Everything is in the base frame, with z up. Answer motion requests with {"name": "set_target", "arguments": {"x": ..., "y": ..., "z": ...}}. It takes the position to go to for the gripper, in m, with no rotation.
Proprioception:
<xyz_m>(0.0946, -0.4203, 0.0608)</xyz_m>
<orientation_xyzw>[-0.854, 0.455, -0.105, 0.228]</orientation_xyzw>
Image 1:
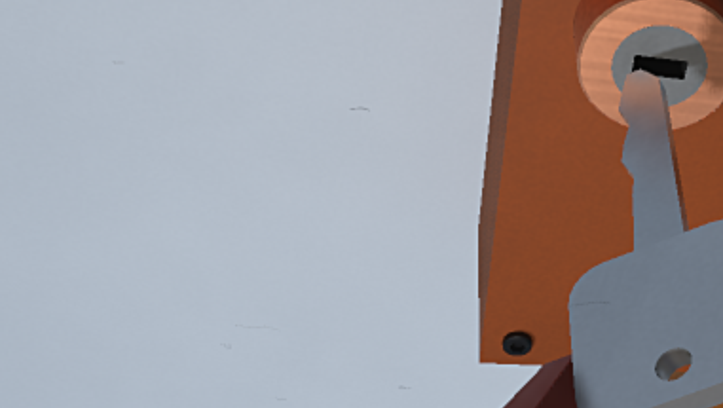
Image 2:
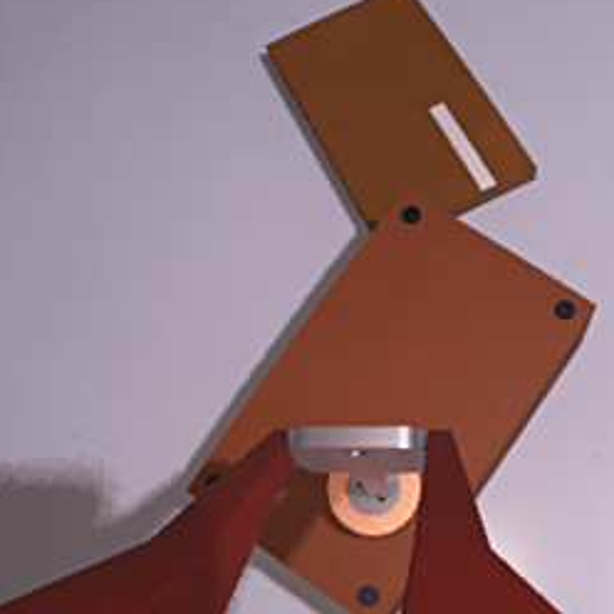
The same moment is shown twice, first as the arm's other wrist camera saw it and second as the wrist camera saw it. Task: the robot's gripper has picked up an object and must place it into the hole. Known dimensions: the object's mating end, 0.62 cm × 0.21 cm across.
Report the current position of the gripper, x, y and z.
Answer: (0.0946, -0.4203, 0.0608)
